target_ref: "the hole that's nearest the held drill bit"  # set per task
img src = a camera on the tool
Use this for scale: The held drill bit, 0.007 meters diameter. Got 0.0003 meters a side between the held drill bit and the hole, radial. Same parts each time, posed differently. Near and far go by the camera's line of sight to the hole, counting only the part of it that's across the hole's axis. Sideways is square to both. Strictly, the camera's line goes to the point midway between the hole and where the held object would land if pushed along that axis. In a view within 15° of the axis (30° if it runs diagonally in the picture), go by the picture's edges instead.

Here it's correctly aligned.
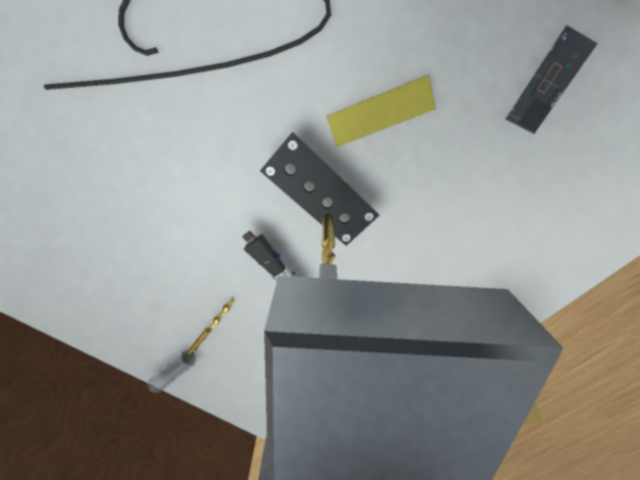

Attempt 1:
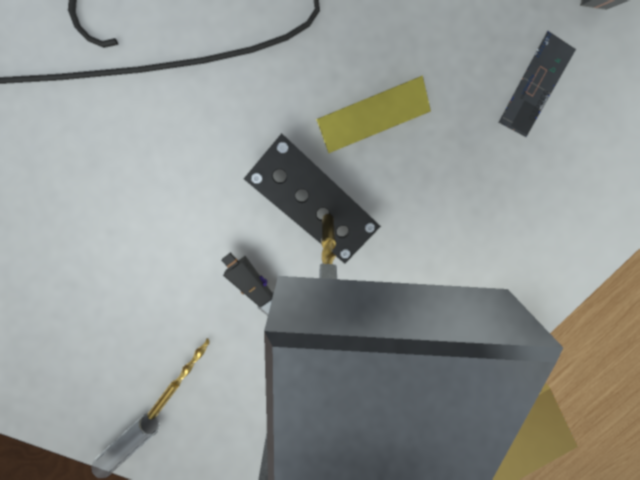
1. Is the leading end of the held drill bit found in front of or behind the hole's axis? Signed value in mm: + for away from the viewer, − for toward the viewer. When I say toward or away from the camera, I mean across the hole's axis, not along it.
4
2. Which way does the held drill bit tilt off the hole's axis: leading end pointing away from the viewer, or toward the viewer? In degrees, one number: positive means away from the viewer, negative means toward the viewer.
-3
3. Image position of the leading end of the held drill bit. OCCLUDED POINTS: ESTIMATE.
(327, 218)
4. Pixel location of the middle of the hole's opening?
(323, 214)
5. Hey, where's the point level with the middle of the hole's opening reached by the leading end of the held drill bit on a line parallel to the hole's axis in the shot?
(327, 218)

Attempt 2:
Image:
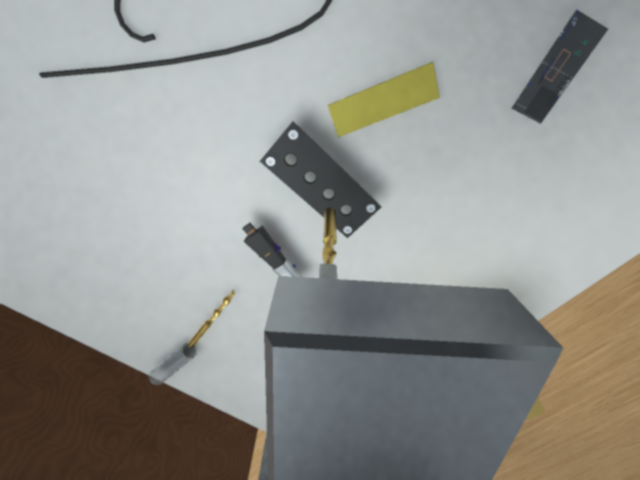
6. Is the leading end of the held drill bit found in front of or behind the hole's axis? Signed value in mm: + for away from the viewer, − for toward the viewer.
2
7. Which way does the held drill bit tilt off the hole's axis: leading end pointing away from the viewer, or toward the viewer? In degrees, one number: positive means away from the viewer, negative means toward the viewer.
-2
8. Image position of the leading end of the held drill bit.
(330, 212)
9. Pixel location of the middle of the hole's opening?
(328, 194)
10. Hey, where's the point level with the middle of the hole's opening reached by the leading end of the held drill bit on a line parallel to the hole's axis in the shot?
(329, 197)

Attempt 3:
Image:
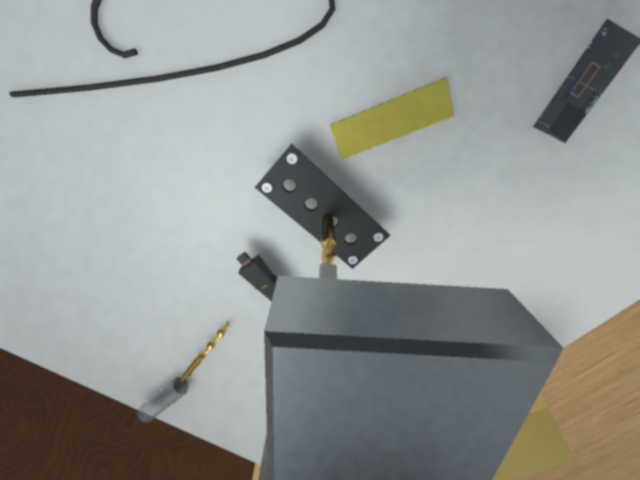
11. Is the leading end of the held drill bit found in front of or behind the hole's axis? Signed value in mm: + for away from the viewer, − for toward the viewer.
-3
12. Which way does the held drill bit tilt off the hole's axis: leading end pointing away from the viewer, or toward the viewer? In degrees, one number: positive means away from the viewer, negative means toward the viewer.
0
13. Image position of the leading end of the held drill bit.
(327, 218)
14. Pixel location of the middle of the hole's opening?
(331, 222)
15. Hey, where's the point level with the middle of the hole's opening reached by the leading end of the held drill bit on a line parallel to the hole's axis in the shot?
(327, 217)
